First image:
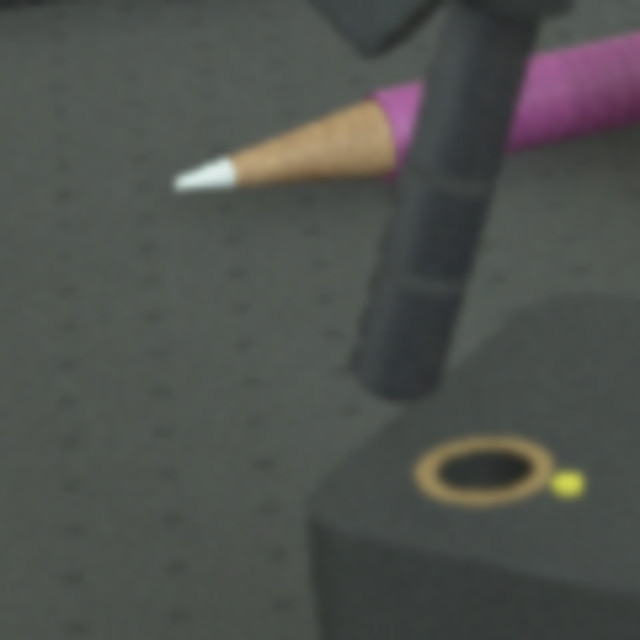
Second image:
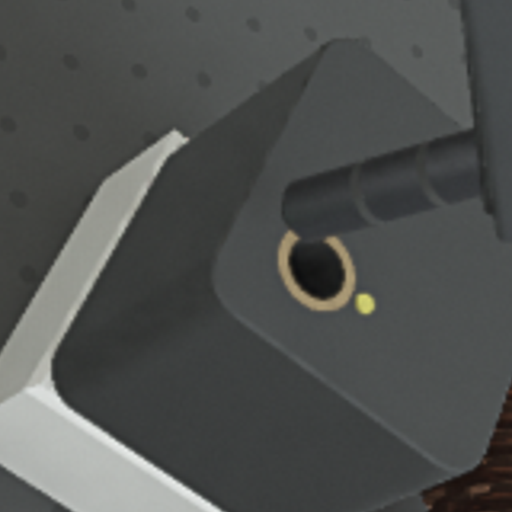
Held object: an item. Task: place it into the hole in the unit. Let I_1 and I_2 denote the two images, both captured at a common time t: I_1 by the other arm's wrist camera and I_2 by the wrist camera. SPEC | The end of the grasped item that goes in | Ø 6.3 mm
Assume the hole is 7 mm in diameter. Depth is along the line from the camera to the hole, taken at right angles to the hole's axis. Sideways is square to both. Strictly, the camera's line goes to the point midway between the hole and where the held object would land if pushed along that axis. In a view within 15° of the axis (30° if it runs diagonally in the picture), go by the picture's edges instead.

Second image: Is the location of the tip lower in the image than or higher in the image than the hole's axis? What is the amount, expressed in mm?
higher, 5.7 mm
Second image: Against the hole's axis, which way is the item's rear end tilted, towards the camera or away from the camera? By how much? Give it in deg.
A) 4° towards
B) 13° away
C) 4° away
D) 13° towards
B
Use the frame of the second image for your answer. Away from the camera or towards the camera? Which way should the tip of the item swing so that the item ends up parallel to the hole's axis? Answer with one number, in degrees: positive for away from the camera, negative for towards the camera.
13
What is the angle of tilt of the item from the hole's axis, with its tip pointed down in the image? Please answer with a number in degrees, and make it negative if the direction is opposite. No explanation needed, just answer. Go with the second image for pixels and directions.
-13
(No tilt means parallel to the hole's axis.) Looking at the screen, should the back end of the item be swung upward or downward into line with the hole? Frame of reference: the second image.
upward
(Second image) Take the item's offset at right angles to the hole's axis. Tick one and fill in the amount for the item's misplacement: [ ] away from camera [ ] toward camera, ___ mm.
Toward camera, 3.3 mm
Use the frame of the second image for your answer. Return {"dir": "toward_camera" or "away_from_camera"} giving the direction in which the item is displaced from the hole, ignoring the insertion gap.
{"dir": "toward_camera"}
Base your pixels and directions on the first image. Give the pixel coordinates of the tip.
[391, 385]
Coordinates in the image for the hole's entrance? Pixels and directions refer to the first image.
[484, 470]
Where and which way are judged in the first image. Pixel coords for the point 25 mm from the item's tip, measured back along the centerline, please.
[481, 54]
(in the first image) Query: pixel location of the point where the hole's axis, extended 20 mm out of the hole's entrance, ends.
[465, 197]
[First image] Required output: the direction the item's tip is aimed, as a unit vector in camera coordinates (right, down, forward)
[-0.25, 0.85, 0.46]
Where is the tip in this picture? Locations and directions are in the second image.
[295, 213]
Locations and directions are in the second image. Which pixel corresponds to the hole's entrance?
[316, 268]
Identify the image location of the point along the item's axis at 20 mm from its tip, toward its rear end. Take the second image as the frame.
[466, 164]
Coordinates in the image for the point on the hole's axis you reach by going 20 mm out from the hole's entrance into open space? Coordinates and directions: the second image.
[437, 198]
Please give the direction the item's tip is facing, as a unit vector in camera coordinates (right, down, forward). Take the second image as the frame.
[-0.88, 0.21, 0.41]
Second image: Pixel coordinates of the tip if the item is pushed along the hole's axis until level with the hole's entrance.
[265, 232]
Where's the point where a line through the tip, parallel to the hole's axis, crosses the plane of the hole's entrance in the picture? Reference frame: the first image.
[397, 456]
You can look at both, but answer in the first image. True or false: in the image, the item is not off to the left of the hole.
False
